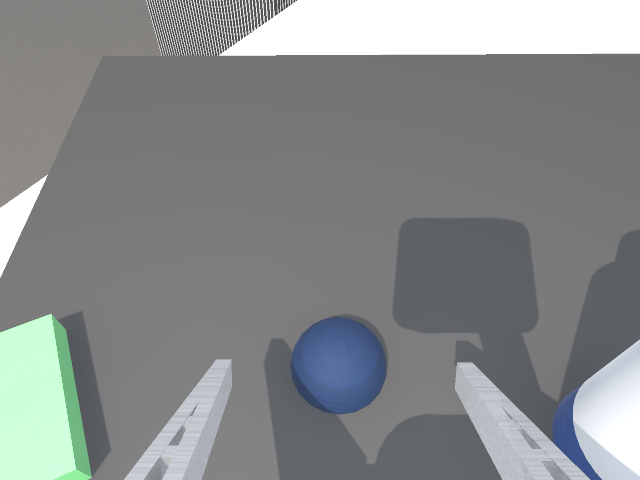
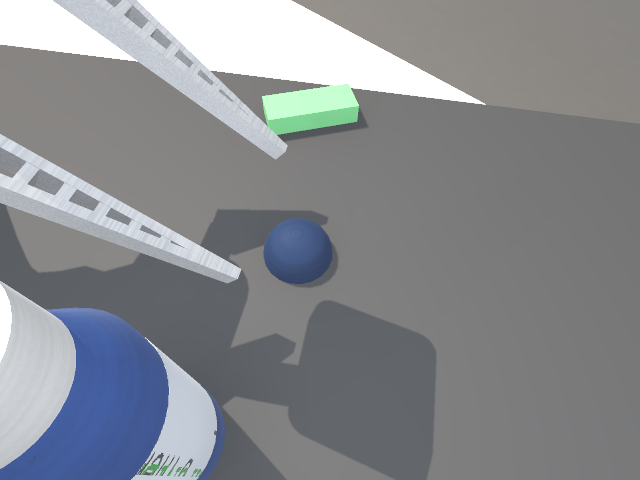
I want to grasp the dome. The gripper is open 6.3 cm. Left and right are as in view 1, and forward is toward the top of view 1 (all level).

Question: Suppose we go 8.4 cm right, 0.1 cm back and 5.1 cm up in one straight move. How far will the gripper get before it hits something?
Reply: About 3.7 cm
